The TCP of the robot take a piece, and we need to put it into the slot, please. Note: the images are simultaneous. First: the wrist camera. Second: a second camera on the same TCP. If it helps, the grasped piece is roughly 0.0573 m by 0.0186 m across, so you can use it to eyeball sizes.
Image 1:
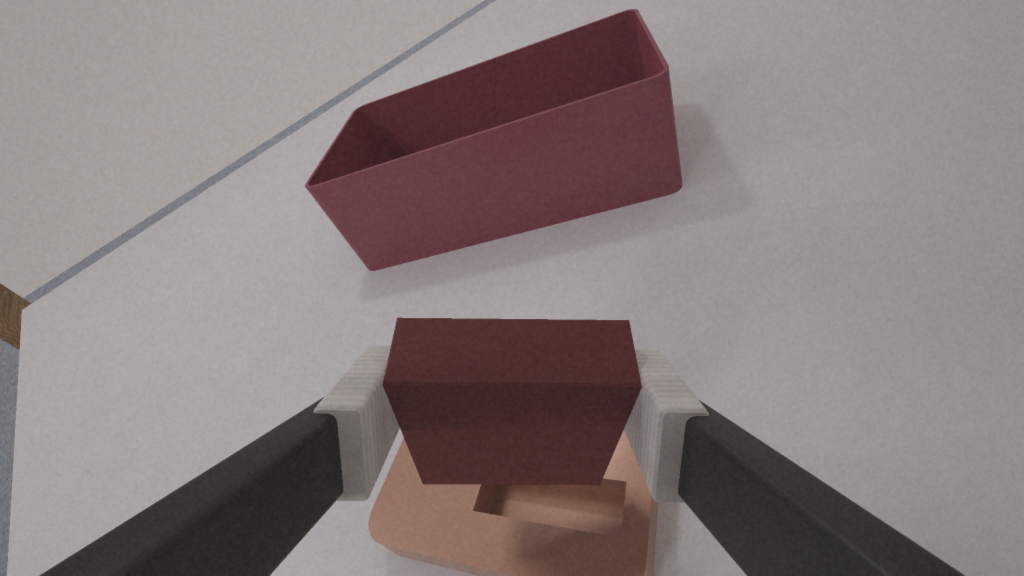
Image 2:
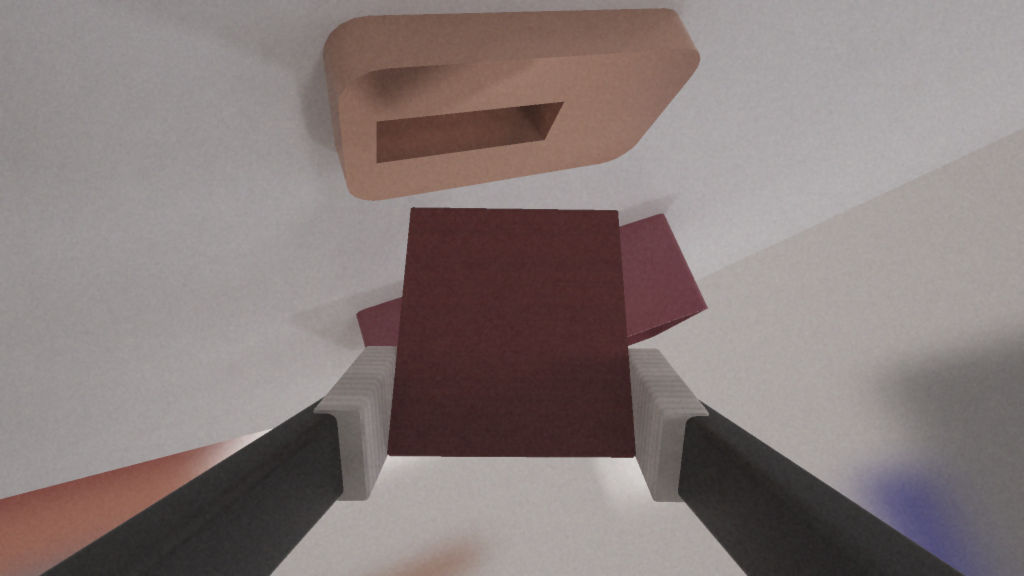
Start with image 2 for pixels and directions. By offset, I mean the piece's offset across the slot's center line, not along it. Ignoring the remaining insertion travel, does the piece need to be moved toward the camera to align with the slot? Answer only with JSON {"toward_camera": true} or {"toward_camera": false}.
{"toward_camera": true}
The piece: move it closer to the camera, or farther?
Closer
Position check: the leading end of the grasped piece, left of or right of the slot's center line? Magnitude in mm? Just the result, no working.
Right, 2.4 mm
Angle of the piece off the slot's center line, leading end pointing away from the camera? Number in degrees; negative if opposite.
8
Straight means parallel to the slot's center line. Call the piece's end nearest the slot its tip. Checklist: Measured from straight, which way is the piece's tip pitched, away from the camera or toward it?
The tip is pitched 8° away from the camera.
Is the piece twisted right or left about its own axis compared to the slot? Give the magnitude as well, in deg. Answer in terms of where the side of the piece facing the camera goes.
Left, 15°
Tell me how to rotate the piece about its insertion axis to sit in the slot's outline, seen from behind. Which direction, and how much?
Clockwise, 15 degrees
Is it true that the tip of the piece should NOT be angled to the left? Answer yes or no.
no
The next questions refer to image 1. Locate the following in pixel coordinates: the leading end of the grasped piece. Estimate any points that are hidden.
[511, 457]
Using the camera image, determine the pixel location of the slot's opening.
[547, 496]
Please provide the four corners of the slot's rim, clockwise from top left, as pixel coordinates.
[487, 463], [626, 481], [620, 537], [472, 510]
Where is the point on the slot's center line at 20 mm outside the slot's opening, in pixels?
[530, 474]
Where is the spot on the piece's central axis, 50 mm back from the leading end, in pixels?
[512, 381]
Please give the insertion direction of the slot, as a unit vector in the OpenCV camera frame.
[0.32, 0.68, 0.66]
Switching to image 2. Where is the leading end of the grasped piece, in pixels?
[514, 223]
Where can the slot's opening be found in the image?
[471, 132]
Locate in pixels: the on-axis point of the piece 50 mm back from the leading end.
[512, 395]
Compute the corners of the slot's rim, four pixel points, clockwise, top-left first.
[376, 121], [564, 101], [544, 140], [376, 163]
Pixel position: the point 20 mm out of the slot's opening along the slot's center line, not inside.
[492, 187]
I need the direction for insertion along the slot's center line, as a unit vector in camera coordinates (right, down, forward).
[-0.34, -0.91, 0.24]
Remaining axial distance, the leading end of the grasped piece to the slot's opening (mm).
32.5 mm
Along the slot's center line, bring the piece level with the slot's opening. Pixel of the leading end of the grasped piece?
[479, 131]
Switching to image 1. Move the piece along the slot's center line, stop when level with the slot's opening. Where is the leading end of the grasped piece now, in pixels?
[540, 494]
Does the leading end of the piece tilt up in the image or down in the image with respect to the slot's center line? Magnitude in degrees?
Up, 5°
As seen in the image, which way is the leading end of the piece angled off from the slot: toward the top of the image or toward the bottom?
top
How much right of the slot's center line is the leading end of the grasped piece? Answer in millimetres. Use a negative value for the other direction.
-2.6
